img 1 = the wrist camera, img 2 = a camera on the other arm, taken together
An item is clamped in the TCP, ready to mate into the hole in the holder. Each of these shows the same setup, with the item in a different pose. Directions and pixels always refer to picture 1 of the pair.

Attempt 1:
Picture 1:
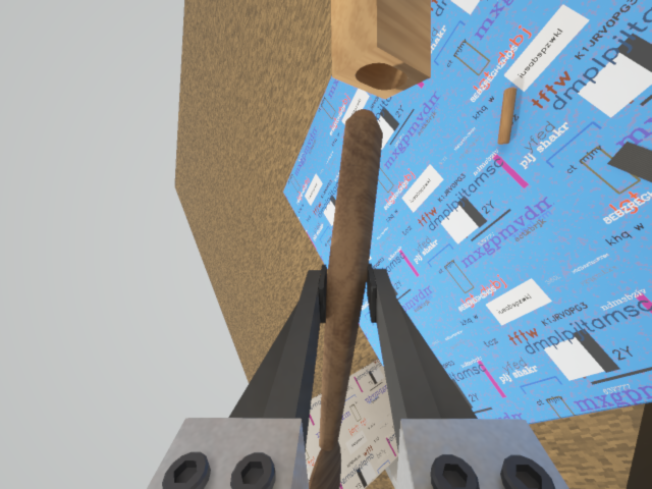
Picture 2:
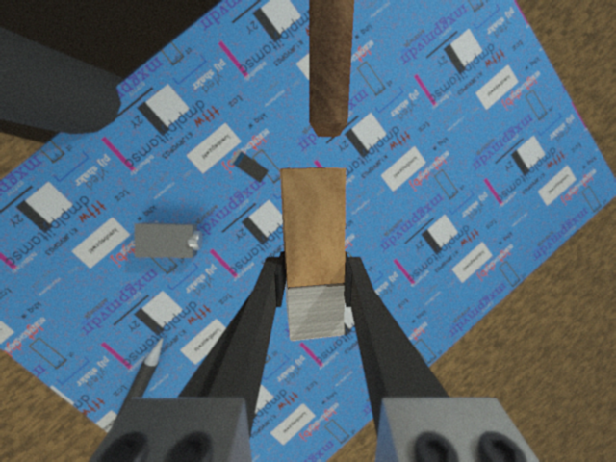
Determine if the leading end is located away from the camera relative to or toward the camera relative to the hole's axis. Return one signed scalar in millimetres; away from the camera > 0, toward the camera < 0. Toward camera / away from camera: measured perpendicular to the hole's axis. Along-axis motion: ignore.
4.2
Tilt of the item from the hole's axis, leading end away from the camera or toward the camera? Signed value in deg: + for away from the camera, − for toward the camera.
7
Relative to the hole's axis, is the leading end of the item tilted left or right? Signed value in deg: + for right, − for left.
7
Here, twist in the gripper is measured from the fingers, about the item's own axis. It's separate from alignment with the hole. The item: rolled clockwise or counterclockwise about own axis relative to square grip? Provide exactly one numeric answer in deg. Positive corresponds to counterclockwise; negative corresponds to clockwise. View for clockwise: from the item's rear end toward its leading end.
20
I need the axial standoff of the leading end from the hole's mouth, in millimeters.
10.0 mm

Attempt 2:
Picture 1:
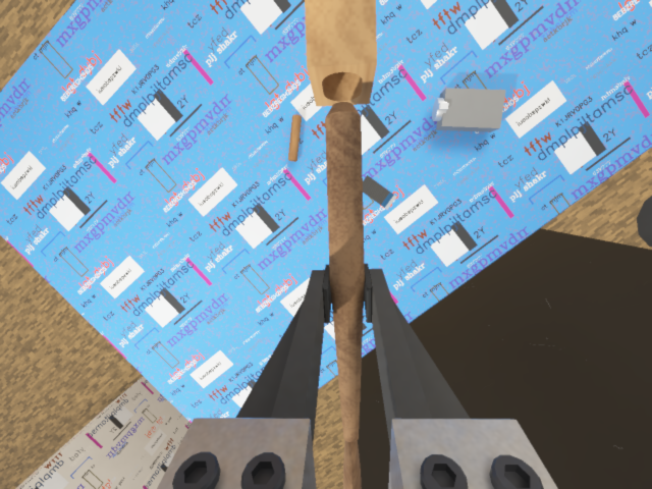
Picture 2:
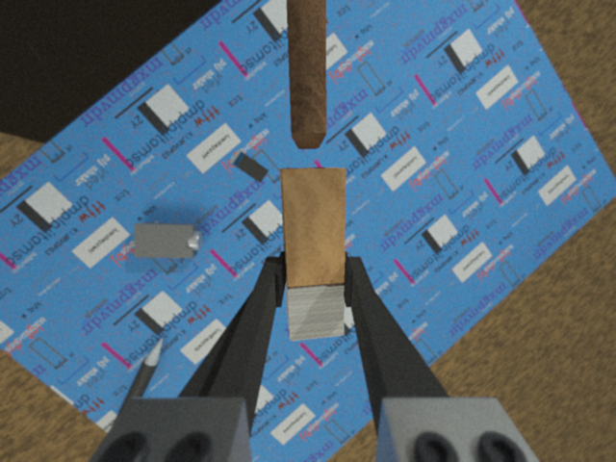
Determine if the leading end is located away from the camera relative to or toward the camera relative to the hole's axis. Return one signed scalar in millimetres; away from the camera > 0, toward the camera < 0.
0.0
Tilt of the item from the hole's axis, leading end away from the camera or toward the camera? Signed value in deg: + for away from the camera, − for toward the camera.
0
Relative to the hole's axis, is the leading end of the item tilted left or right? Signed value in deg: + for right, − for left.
0
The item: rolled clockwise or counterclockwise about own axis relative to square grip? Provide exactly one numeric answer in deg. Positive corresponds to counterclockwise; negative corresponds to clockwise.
0
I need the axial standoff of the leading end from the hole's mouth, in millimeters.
6.2 mm

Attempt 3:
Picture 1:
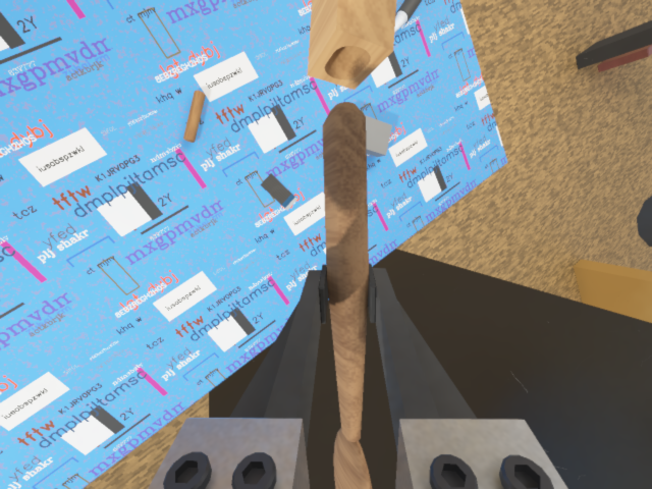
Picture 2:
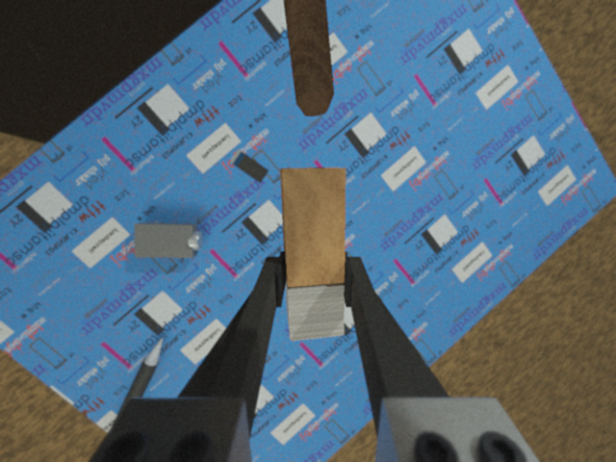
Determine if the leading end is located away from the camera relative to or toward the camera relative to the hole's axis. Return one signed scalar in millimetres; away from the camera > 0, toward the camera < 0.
-4.2
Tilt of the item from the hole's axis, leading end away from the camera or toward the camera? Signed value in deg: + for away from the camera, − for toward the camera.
-3
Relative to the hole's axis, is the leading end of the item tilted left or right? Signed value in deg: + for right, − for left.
-5
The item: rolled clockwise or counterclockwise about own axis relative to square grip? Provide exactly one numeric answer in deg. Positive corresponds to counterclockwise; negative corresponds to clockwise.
-26
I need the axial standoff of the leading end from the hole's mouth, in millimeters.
16.1 mm

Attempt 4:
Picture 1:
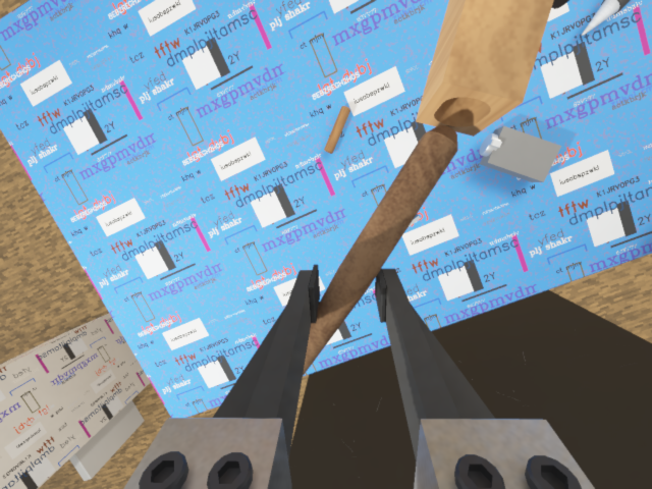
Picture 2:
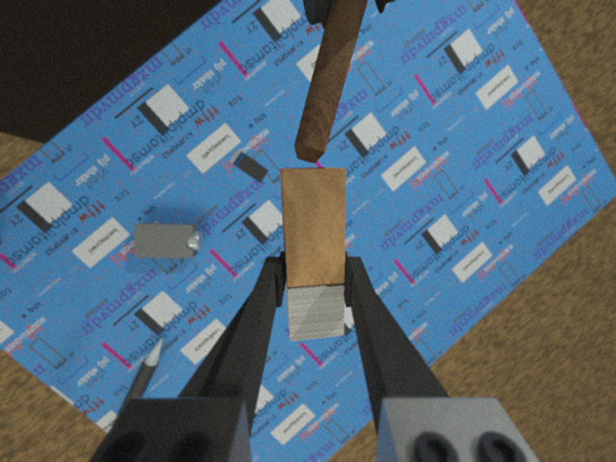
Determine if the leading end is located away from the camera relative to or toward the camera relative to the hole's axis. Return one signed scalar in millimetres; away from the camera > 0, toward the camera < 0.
8.8
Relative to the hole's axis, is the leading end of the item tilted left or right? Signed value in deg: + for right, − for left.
17
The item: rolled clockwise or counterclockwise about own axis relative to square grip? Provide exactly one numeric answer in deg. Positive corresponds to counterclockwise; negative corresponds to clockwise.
0
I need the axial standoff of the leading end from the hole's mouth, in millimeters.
2.5 mm

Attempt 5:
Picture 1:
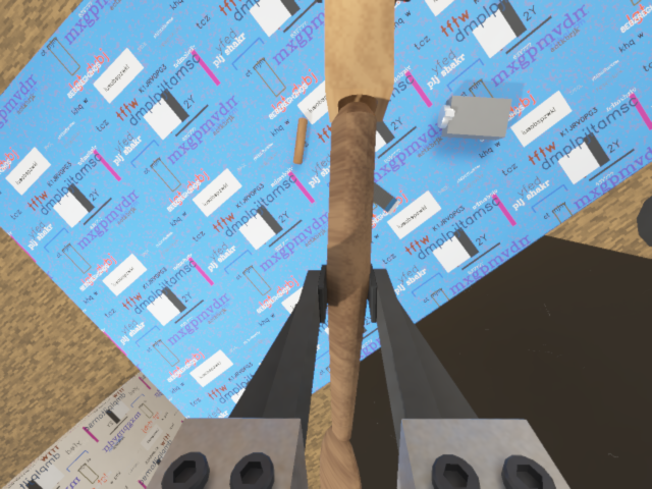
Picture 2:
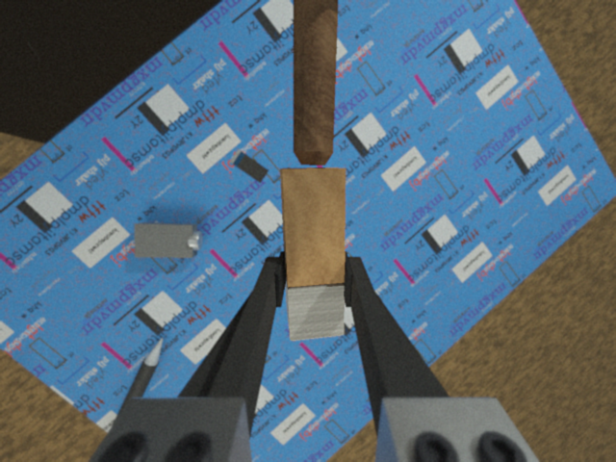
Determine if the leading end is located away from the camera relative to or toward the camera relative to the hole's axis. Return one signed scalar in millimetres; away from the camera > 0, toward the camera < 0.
-1.8
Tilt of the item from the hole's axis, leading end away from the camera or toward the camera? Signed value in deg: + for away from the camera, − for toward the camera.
0
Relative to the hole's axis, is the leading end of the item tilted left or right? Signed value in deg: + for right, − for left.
2
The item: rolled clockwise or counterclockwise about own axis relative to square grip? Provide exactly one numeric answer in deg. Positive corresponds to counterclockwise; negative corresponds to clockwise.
-30
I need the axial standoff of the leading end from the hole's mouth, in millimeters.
0.9 mm

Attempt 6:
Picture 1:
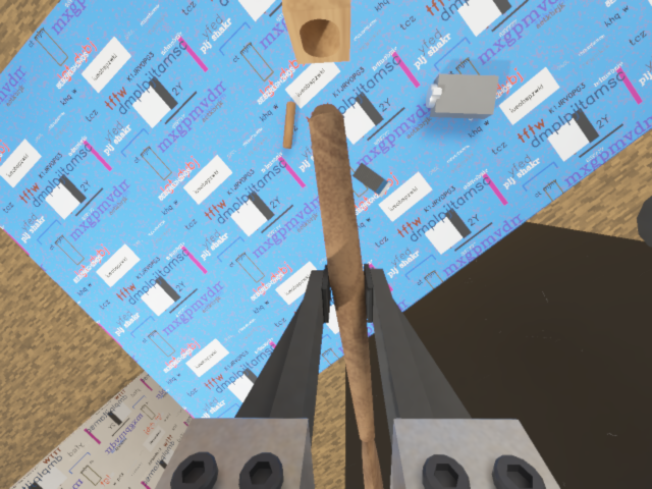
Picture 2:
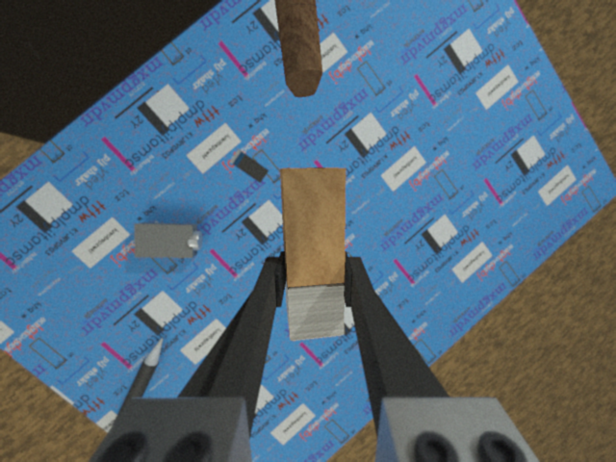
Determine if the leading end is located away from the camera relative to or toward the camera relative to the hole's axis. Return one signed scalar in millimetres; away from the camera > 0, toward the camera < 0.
-1.7
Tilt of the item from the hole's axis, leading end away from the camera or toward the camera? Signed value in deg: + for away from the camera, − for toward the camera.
1
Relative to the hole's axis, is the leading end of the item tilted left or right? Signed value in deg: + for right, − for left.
-6
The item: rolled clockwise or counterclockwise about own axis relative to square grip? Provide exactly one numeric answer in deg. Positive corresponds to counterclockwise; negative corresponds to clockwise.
0
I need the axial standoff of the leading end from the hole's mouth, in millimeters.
22.0 mm
